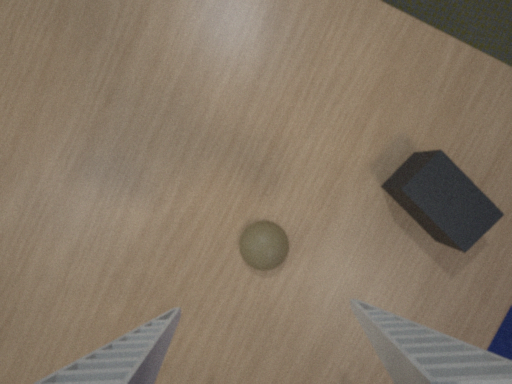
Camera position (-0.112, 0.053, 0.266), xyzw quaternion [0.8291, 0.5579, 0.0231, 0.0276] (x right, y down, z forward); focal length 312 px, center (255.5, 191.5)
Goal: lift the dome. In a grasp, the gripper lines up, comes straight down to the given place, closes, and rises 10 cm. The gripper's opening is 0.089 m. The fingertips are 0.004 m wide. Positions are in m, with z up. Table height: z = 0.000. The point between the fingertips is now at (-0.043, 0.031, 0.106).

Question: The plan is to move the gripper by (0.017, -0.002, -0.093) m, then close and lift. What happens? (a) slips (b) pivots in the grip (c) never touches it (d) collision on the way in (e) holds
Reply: c

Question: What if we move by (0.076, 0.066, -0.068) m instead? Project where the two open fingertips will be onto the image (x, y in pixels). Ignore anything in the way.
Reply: (321, 328) and (439, 322)

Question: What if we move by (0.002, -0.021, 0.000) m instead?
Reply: (146, 330) and (314, 322)

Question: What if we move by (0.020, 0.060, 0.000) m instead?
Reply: (301, 303) and (470, 295)

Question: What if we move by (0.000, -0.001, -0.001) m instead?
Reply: (179, 311) and (346, 303)
